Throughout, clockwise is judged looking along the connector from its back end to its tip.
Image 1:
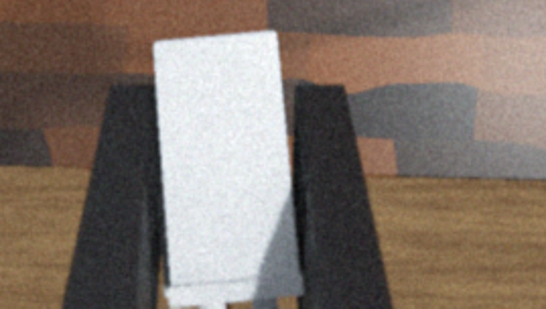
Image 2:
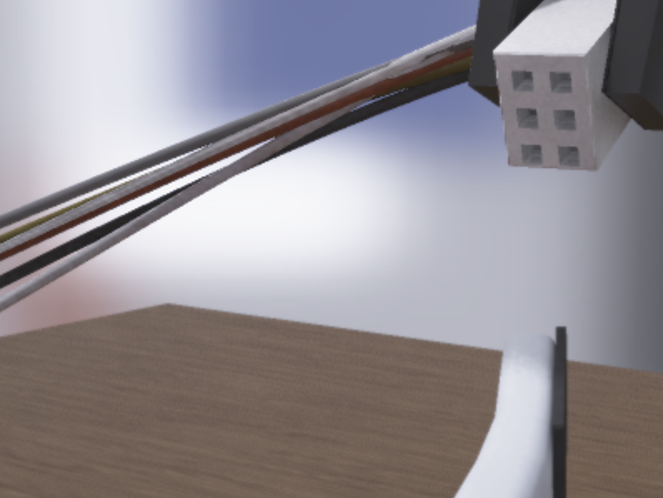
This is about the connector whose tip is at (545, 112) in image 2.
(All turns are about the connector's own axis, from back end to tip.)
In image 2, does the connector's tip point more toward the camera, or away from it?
toward

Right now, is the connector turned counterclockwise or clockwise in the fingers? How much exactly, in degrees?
counterclockwise, 1°
